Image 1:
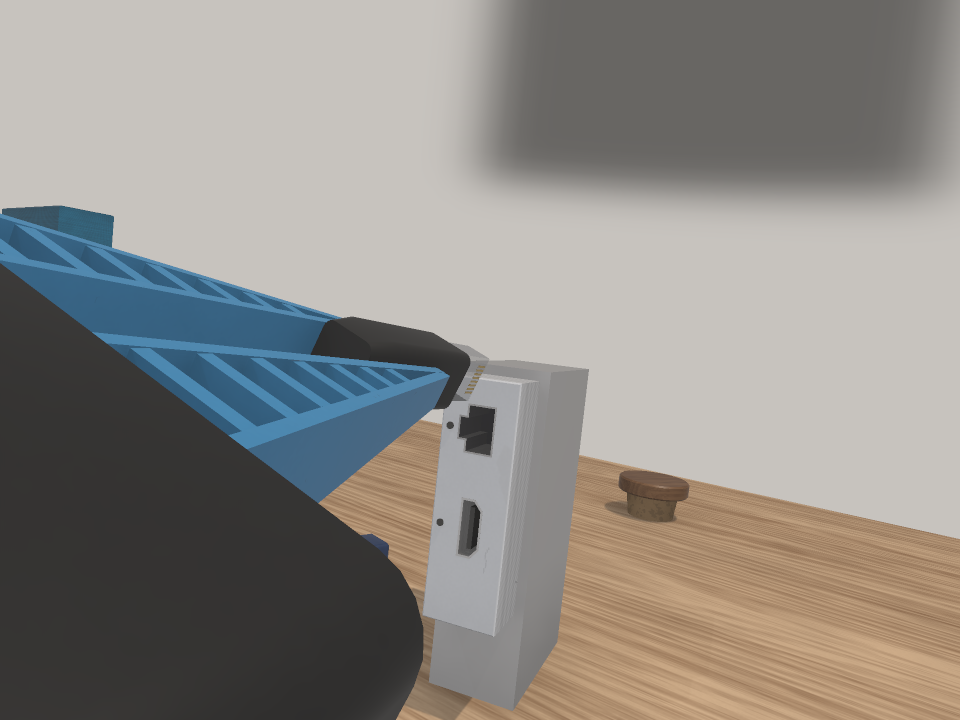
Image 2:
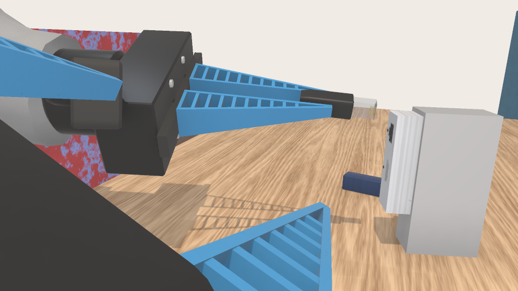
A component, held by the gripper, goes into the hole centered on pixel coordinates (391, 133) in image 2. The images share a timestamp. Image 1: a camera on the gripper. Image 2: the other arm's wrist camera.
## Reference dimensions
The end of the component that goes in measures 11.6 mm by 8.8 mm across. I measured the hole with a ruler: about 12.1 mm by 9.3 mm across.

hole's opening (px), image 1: (480, 430)
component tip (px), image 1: (468, 373)
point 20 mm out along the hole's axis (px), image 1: (447, 439)
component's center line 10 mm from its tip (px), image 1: (448, 371)
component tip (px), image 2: (375, 109)
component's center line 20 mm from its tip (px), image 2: (344, 105)
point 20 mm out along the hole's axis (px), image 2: (360, 131)
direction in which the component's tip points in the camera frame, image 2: [0.99, 0.13, -0.10]
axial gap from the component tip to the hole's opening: 12.3 mm
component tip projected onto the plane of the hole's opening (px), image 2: (394, 110)
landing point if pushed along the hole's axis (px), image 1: (487, 372)

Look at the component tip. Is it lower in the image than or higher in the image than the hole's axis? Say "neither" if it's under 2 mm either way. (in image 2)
higher

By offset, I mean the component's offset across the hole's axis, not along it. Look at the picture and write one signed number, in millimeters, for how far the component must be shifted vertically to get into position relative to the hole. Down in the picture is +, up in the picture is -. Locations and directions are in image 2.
+15.0 mm

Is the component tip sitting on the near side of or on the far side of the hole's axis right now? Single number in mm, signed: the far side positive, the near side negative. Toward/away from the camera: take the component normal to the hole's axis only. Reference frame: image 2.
-3.0

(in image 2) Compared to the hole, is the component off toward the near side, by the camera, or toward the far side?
Toward the near side, 3.0 mm.

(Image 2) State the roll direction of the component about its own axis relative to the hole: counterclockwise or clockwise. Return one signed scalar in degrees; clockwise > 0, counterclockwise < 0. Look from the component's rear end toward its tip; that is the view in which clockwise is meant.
21.9

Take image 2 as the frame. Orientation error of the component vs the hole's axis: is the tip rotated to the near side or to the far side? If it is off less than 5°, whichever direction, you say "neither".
neither

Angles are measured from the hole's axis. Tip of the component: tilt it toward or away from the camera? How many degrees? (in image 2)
Away, 4.0°
